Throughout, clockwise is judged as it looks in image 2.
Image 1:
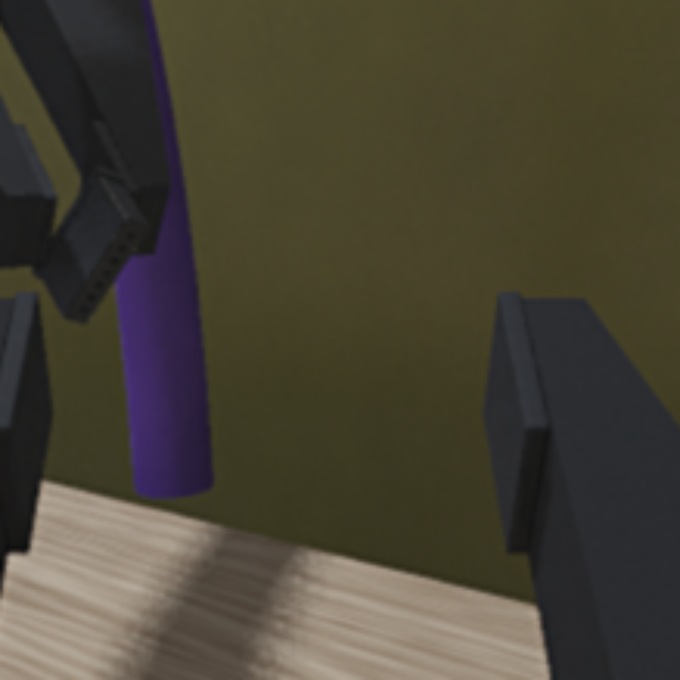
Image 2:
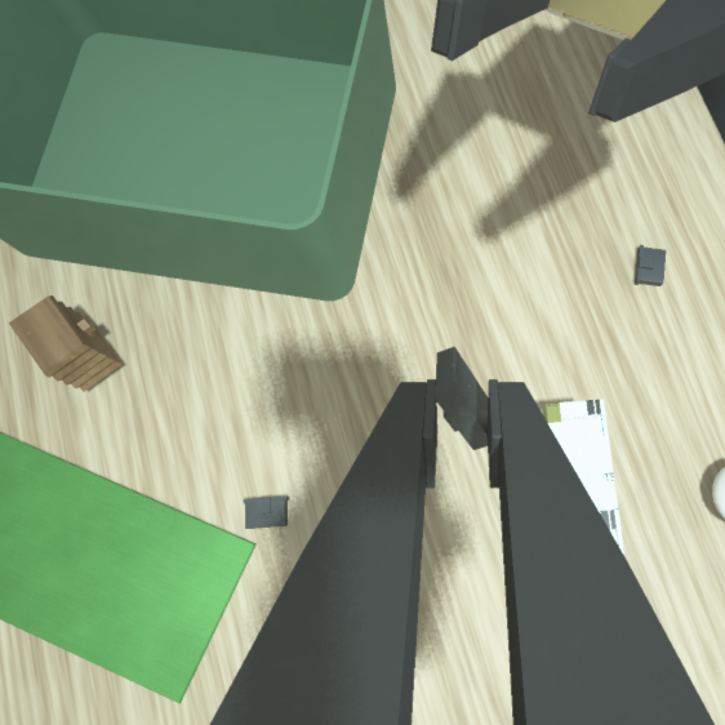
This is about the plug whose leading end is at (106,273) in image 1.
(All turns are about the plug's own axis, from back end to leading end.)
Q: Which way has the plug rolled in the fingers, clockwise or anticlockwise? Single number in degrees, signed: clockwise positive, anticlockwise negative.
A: -26
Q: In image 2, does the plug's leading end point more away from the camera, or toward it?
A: Away
